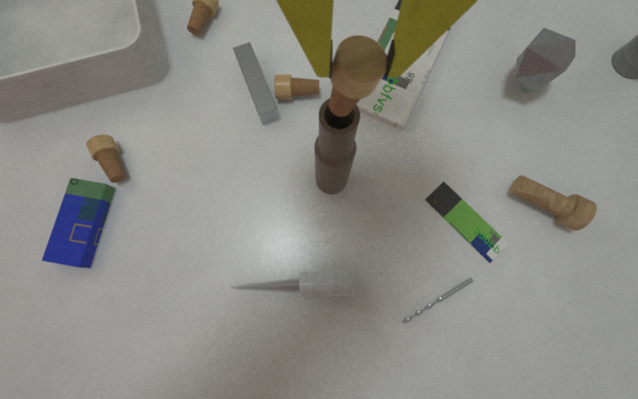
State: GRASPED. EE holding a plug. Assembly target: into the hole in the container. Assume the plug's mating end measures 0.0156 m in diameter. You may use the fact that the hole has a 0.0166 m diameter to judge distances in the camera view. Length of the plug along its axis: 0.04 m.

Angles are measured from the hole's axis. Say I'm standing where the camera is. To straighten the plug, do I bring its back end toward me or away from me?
Toward

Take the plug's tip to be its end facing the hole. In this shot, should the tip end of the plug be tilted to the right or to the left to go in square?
It should be tilted to the right.

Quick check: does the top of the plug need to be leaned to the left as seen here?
Yes.
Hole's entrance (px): (339, 115)
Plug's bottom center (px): (340, 105)
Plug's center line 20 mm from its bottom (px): (350, 84)
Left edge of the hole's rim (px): (324, 113)
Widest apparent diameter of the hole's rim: 31 px
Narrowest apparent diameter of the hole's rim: 28 px
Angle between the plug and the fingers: 10 deg
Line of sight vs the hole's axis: 27 deg
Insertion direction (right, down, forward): [0.00, 0.22, 0.98]
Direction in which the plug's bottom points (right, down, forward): [-0.17, 0.23, 0.96]
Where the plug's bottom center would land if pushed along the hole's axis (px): (339, 114)
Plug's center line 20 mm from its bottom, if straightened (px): (342, 84)
